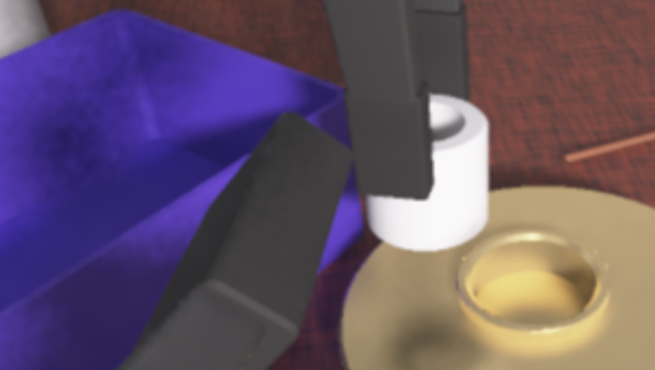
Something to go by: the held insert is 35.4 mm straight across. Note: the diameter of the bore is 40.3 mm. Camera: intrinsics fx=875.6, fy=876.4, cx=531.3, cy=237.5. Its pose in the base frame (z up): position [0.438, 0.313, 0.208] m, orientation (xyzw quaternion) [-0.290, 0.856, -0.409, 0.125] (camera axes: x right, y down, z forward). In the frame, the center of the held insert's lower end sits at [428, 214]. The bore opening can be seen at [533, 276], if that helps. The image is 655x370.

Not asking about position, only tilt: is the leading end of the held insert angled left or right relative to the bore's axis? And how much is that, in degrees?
left, 1°

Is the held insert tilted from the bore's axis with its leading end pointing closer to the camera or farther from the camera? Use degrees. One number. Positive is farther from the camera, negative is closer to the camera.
-3

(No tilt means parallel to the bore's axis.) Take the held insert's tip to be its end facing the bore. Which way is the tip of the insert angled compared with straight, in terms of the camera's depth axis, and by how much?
Toward the camera, 3°

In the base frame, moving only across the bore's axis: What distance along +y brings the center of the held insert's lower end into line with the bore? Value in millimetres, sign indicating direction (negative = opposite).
-20

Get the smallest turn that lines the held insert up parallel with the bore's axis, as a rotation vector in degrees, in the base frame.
[-3, -2, 0]

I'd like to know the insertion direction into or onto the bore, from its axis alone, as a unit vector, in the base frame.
[0.00, 0.00, -1.00]
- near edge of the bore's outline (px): [537, 321]
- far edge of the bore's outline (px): [530, 236]
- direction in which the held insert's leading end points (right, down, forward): [-0.03, 0.81, 0.59]
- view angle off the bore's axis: 48°
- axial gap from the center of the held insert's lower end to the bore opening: 25 mm
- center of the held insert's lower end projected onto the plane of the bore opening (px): [432, 277]
